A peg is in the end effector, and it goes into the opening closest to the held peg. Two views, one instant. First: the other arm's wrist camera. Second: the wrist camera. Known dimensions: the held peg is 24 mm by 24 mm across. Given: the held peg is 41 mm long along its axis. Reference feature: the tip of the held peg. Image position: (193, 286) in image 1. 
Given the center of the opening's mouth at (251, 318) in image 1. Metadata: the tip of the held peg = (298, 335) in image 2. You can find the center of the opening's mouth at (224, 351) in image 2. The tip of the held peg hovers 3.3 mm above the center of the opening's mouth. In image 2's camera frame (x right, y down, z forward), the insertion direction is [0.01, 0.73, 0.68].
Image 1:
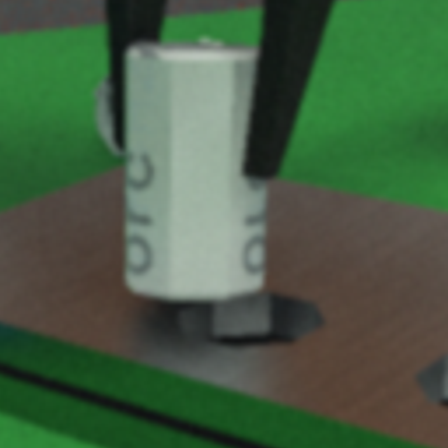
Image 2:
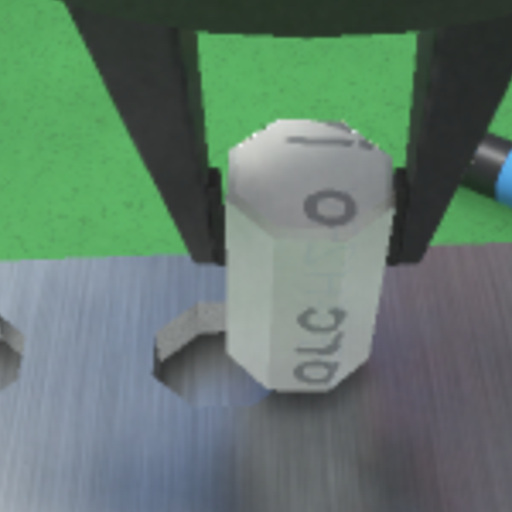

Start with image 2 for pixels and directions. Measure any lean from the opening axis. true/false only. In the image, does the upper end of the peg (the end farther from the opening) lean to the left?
false

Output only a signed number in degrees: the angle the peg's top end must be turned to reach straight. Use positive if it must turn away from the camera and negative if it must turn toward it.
8.4

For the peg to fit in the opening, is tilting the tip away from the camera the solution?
No

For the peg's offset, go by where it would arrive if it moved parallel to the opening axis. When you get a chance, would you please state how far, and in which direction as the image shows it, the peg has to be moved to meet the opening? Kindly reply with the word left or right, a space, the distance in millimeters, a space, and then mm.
left 12.9 mm
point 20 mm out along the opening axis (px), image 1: (249, 206)
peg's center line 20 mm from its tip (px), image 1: (195, 172)
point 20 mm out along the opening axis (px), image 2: (217, 267)
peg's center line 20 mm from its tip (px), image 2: (303, 262)
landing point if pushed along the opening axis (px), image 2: (298, 348)
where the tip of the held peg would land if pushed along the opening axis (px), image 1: (194, 303)

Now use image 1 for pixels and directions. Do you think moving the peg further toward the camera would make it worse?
No

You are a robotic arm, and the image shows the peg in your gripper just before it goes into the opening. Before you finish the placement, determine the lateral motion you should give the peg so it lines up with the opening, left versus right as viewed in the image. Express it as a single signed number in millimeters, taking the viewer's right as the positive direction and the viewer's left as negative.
+10.2 mm
